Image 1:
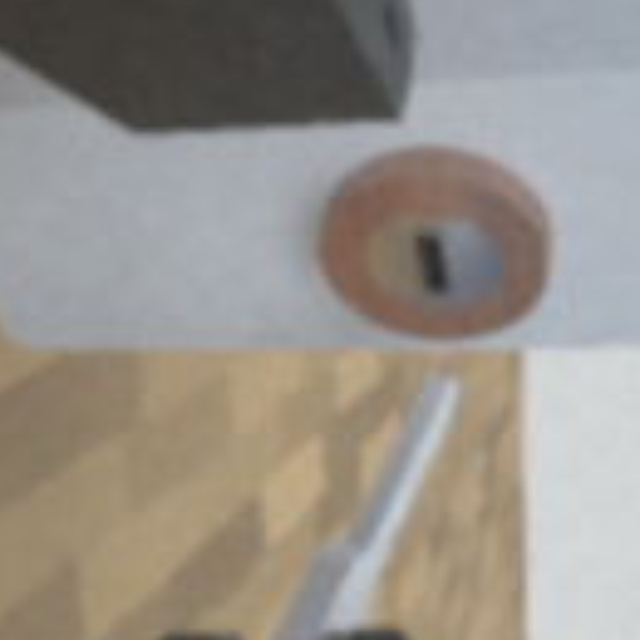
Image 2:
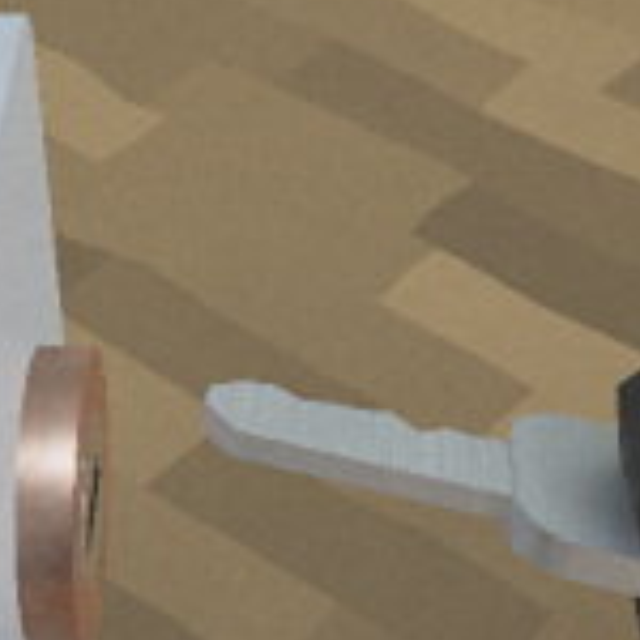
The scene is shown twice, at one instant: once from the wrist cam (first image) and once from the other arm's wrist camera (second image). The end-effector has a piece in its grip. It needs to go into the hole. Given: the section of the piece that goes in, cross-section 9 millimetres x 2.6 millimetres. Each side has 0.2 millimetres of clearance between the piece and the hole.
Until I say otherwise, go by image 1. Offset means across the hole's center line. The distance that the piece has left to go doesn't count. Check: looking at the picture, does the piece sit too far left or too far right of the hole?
Too far right
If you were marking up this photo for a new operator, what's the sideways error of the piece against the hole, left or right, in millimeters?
Right, 3.8 mm
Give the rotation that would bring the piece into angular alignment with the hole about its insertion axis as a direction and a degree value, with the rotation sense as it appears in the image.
anticlockwise 11 deg
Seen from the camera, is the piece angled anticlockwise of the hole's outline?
No
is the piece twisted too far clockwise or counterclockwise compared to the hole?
clockwise
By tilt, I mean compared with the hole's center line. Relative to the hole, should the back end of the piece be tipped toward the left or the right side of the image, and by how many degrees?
Toward the right side, 13 degrees
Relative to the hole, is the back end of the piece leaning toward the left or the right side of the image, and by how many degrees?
Toward the left side, 13 degrees
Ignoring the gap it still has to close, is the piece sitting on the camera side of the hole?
No
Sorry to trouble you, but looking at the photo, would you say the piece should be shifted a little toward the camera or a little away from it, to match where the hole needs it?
toward
